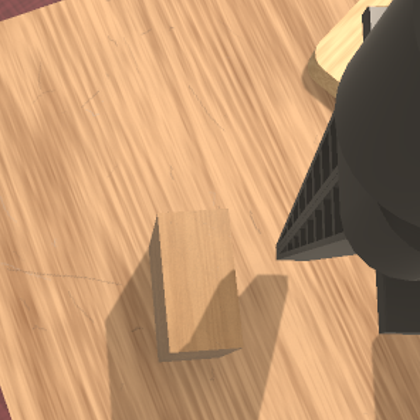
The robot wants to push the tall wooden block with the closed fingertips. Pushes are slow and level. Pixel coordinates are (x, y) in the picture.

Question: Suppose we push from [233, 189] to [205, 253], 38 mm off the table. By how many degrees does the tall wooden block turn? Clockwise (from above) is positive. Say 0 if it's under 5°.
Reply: 0
